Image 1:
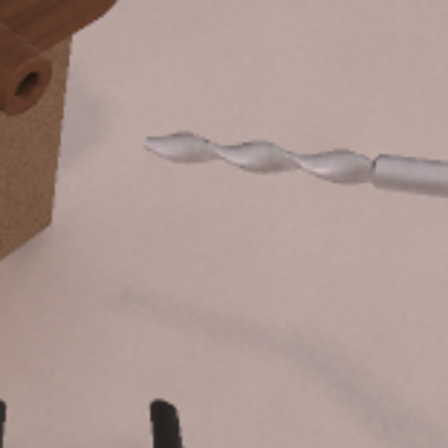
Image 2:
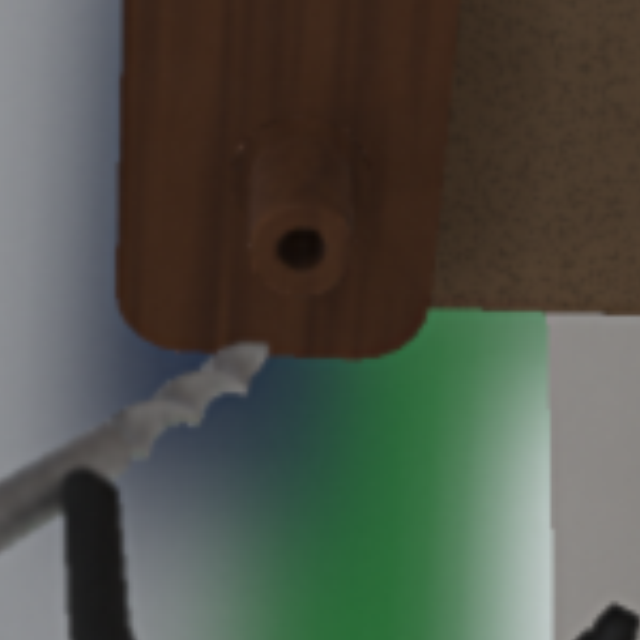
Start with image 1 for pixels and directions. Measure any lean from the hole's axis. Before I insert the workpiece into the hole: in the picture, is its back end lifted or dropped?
Lifted
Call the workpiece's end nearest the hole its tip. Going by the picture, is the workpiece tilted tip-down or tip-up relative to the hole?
tip-down
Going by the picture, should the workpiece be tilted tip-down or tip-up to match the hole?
tip-up
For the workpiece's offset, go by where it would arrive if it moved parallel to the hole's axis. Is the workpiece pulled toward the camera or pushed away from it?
pulled
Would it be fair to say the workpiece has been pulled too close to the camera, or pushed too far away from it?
pulled
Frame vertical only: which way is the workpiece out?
Toward the top
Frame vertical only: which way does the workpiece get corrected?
Toward the bottom
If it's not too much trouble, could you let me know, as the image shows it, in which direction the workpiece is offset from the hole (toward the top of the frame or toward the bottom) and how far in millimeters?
Toward the top of the frame, 4.4 mm
